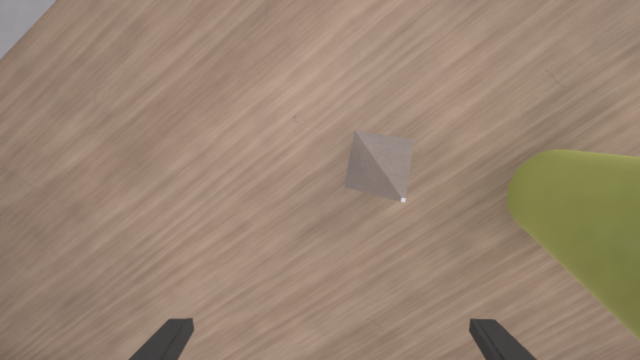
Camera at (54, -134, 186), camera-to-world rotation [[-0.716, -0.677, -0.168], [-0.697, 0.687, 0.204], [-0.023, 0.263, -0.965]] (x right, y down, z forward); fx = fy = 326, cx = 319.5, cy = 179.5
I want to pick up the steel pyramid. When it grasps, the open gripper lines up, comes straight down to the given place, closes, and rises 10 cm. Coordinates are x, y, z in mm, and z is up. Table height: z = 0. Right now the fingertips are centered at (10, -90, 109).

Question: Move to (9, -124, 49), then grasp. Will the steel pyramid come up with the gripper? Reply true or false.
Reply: true

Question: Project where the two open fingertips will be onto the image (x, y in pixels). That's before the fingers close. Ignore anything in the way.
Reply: (297, 184) and (473, 183)

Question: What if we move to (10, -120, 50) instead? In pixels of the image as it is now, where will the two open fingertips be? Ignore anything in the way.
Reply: (289, 190) and (465, 188)

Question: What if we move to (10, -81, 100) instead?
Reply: (187, 321) and (431, 321)

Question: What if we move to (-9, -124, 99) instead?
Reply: (326, 267) and (586, 266)

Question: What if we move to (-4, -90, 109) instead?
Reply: (230, 351) and (499, 352)

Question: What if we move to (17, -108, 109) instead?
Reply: (212, 265) and (503, 265)

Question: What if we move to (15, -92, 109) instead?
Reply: (181, 308) and (459, 308)
